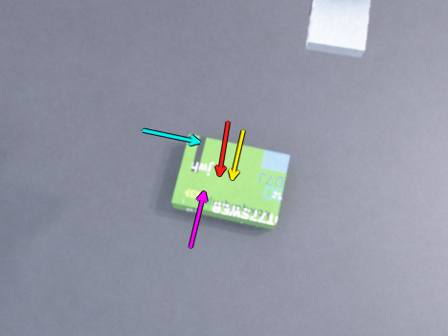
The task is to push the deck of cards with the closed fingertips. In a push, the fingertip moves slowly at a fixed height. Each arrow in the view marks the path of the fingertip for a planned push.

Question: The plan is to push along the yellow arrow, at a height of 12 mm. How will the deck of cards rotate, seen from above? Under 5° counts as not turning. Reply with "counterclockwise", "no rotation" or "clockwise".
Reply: no rotation
